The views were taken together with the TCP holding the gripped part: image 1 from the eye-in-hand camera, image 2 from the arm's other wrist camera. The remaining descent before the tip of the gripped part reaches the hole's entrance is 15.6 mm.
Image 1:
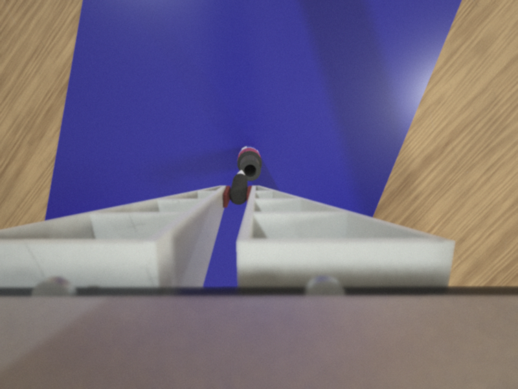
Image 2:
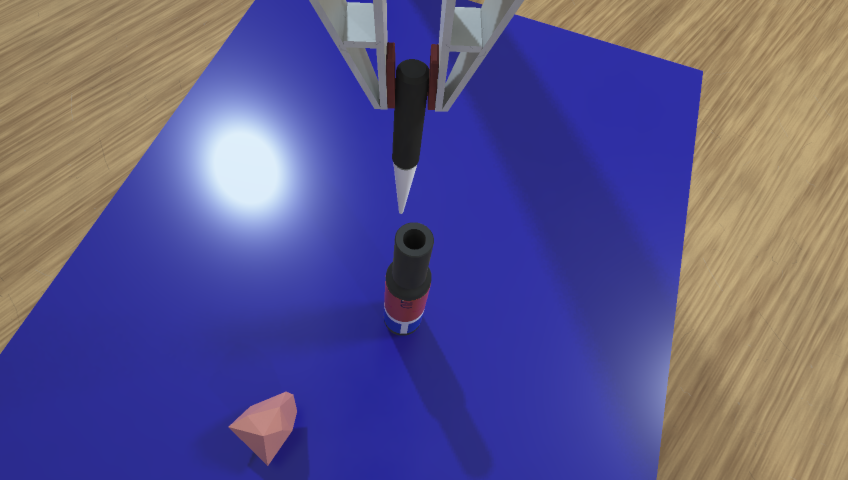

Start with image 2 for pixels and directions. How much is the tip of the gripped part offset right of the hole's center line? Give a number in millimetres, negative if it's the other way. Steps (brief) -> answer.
Leading end at [401, 212], hole at [414, 239]
Gap along the axis ≈ 15.6 mm
Pushed straight in, it lands at [399, 233]
Its miss has a component of 16.0 px left
Scale that way ≈ 2.78 px/mm
Offset = 16.0 / 2.78 = 5.8 mm
=> -5.8

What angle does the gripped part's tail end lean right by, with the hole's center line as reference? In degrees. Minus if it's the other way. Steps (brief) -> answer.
Leading end at [401, 212]
50 mm back along its center line: [409, 113]
If it were straight, that would be at [410, 113]
The difference has a component of 0.5 px left
At about 4.01 px/mm, that's 0.5 / 4.01 = 0.1 mm
Its tail end leans asin(0.1 / 50) = 0° that way
=> 0

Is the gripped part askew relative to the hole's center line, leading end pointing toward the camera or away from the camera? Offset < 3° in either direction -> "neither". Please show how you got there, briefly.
If it were straight, the gripped part would be seen about 29° from end-on
It's seen about 29° from end-on
Its tail end leans 29 - 29 = 0°
=> neither
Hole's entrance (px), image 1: [250, 170]
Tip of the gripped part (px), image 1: [241, 171]
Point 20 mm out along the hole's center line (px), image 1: [250, 175]
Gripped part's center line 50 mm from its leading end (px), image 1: [239, 188]
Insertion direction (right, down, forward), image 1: [-0.04, -0.23, 0.97]
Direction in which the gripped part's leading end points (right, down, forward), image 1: [-0.04, -0.23, 0.97]
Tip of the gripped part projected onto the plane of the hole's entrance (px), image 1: [241, 167]

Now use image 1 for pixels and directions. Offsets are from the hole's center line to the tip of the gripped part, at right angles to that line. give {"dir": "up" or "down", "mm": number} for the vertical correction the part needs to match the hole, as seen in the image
{"dir": "down", "mm": 2.1}

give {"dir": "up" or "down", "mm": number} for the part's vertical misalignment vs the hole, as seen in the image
{"dir": "up", "mm": 2.1}
